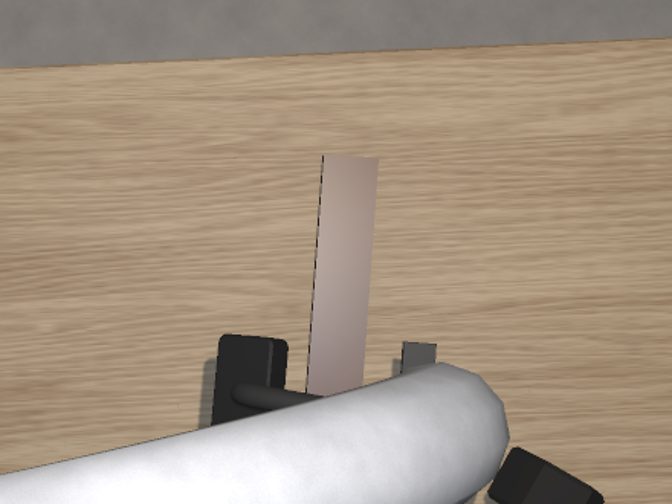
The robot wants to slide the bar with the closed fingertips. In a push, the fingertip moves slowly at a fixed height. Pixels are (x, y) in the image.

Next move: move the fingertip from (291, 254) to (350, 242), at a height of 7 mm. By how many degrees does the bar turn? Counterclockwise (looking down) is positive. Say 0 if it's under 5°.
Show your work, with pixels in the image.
In the image, it goes mostly right.
The center of mass is at (340, 291).
The push's line passes above the center of mass.
Pushing right, above the center of mass, turns it clockwise.
Answer: -16
